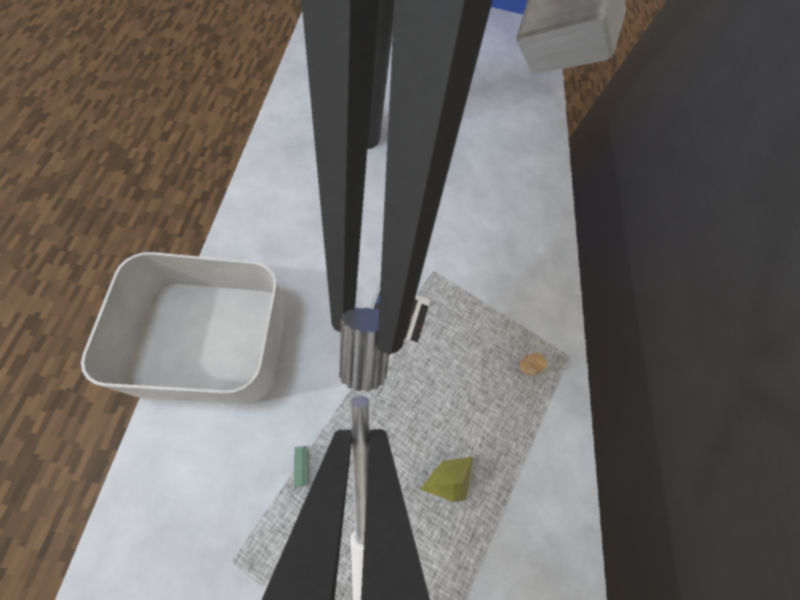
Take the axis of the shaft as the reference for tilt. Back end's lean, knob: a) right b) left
a
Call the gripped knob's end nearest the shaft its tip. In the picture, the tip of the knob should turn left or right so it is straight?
right
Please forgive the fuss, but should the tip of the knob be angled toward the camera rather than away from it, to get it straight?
Yes
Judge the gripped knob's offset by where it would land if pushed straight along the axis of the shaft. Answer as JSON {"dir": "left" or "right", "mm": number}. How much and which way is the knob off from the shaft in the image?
{"dir": "right", "mm": 1.3}
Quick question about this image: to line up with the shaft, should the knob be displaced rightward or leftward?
It should be displaced leftward.
